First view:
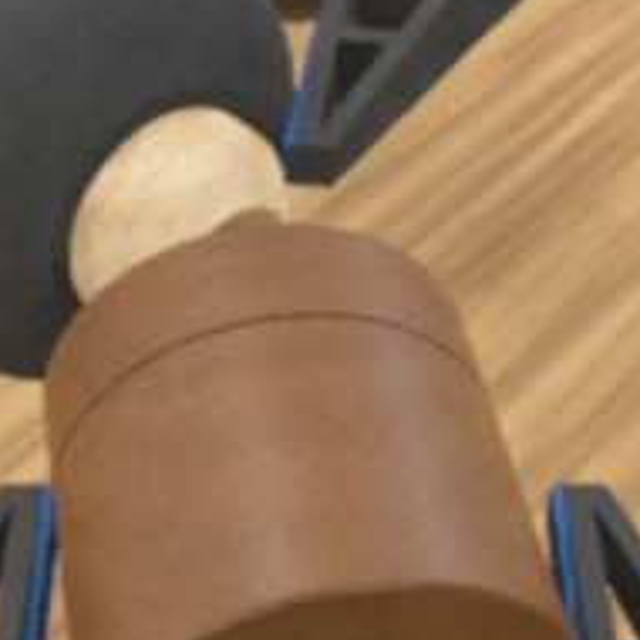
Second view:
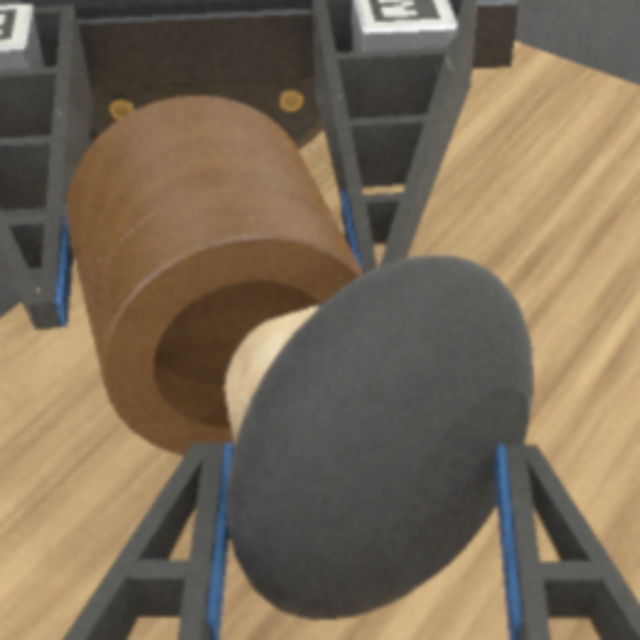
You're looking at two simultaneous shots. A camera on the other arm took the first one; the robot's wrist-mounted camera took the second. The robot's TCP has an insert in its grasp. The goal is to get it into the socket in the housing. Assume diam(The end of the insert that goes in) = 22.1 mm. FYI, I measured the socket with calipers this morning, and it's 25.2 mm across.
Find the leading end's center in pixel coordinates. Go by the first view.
(235, 272)
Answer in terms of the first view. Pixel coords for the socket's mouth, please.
(257, 389)
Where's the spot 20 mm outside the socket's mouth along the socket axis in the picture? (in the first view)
(224, 242)
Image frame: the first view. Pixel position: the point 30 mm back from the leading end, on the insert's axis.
(41, 121)
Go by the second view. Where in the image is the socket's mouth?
(246, 358)
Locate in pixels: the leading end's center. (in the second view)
(263, 366)
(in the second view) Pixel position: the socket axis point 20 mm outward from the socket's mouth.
(284, 459)
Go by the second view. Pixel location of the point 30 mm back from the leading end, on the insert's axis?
(450, 483)
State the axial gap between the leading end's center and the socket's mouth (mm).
9.0 mm
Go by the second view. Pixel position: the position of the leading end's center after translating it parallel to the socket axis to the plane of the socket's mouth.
(246, 323)
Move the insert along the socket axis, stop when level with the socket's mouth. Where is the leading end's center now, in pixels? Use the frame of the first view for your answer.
(250, 342)
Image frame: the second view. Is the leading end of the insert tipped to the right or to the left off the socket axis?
left
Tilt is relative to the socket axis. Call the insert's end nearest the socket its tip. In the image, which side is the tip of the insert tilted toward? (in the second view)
Left
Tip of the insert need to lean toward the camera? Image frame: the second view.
No
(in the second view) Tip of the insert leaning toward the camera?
Yes
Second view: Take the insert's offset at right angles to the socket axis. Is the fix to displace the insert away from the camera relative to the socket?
Yes
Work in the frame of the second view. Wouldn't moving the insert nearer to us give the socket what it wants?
No
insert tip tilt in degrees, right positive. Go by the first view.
31
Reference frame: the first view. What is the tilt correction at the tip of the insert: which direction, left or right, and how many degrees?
Left, 31°
